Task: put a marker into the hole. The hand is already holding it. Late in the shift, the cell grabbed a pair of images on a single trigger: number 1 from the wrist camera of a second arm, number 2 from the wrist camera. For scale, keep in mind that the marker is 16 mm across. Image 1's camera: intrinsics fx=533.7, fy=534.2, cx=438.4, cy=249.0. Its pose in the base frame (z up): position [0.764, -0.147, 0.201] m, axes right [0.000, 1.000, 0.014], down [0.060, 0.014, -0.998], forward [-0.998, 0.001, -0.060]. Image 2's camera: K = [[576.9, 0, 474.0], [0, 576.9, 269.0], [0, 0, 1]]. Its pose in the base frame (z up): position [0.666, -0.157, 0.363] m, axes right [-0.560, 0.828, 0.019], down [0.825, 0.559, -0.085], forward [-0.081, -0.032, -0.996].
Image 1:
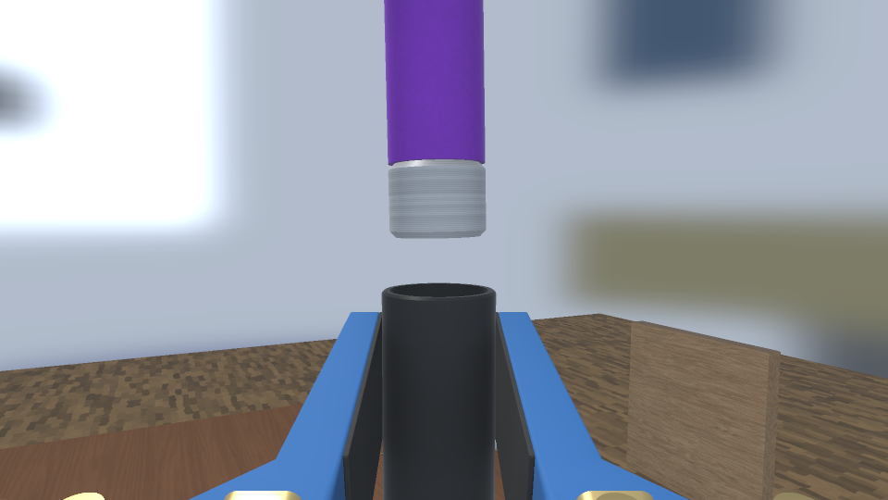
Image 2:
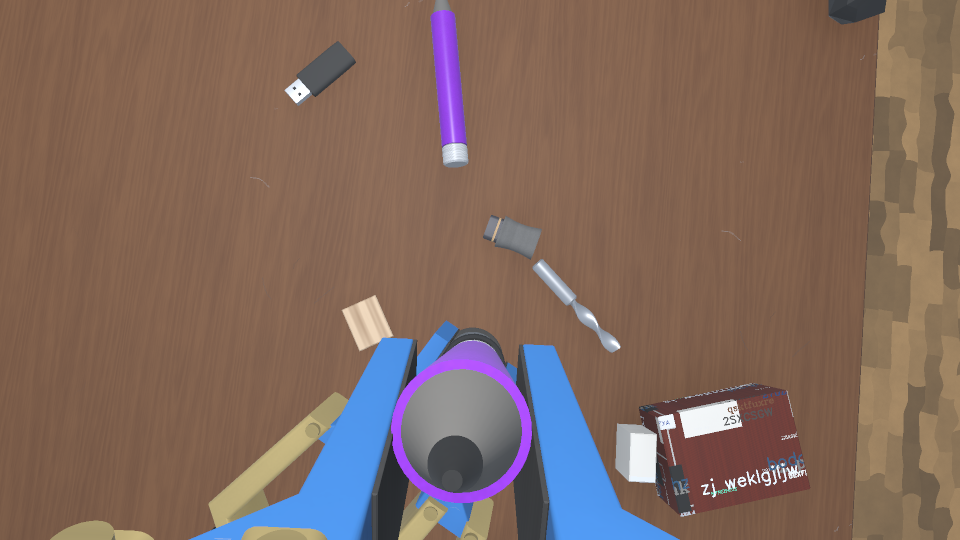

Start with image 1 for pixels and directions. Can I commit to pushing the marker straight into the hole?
Yes. It's lined up and straight, so guide it straight in.
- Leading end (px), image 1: [437, 236]
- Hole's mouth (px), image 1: [438, 289]
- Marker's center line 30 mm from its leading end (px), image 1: [434, 51]
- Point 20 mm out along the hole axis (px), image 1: [438, 168]
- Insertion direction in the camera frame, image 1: [0.00, 1.00, 0.06]
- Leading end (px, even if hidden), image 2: [472, 368]
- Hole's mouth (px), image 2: [473, 365]
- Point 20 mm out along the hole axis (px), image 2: [473, 371]
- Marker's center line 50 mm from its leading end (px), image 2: [469, 386]
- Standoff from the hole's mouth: 8.8 mm
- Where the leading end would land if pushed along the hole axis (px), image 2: [472, 365]
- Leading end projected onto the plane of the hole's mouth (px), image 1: [437, 289]
